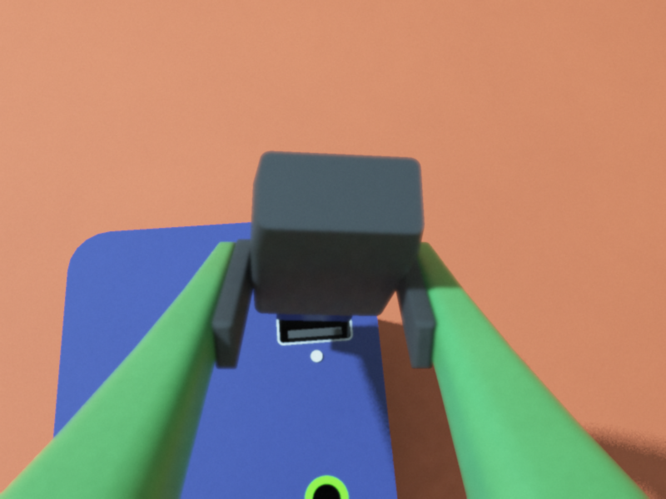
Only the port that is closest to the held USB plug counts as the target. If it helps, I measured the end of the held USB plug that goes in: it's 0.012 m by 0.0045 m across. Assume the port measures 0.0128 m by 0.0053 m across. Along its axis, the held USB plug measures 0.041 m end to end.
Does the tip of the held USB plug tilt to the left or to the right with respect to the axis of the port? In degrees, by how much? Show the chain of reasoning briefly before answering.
Tip at (313, 307)
30 mm back along its center line: (331, 235)
If it were straight, that would be at (310, 233)
The difference has a component of 20.5 px to the right
At about 8.51 px/mm, that's 20.5 / 8.51 = 2.4 mm
Its back end leans asin(2.4 / 30) = 5° that way, so its tip points to the left
Final answer: left, 5 degrees
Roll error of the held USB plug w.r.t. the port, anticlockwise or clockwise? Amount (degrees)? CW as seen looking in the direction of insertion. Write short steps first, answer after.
Across its tip, its midline runs from (276, 306) to (350, 308)
Matched to the port, that would run from (276, 309) to (350, 305)
So it's rolled about 4° clockwise
Final answer: clockwise, 4 degrees
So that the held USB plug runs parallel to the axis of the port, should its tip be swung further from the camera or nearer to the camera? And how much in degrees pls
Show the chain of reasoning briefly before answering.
Tip at (313, 307)
30 mm back along its center line: (331, 235)
If it were straight, that would be at (310, 233)
The difference has a component of 3.1 px nearer to the camera
At about 7.8 px/mm, that's 3.1 / 7.8 = 0.4 mm
Its back end leans asin(0.4 / 30) = 1° that way, so its tip points further from the camera
Final answer: nearer, 1 degree
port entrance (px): (314, 326)
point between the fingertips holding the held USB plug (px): (324, 258)
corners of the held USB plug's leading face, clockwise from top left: (276, 293), (350, 295), (350, 321), (276, 320)
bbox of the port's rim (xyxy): [278, 310, 351, 343]
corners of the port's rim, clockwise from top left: (278, 315), (348, 310), (351, 338), (279, 343)
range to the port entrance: 11.3 cm
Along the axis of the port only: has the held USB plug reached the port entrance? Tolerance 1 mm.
no
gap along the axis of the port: 11.7 mm
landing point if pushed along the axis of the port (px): (314, 326)
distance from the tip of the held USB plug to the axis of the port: 0.0 mm
